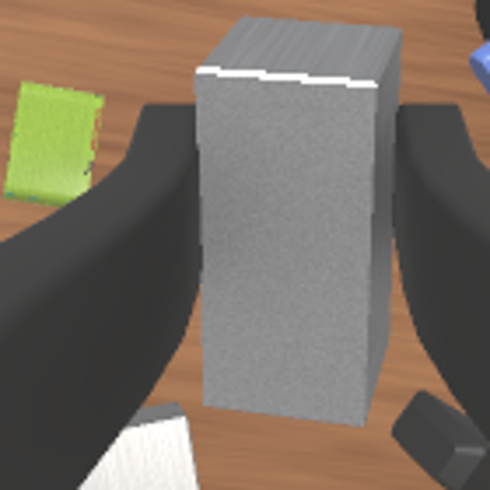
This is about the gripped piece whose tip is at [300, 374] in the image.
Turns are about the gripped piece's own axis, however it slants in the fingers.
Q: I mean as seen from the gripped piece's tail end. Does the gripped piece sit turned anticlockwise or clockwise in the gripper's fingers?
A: Clockwise
